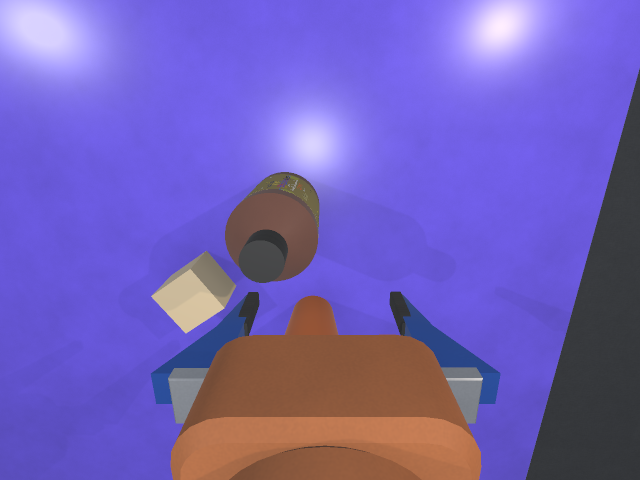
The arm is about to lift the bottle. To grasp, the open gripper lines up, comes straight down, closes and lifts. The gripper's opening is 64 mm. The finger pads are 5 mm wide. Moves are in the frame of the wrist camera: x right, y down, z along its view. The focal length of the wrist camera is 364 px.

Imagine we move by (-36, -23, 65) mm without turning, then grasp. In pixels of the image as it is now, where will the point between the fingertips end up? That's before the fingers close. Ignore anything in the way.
(269, 249)

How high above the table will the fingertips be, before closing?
125 mm

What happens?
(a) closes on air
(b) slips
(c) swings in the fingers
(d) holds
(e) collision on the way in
d

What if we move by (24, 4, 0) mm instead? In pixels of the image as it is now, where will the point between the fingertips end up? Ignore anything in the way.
(373, 307)

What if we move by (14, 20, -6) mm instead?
(354, 342)

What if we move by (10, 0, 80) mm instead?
(337, 280)

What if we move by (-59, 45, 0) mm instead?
(204, 390)

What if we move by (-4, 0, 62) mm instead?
(317, 283)

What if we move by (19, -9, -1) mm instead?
(363, 280)

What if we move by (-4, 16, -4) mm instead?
(316, 332)

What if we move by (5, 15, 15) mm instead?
(332, 322)
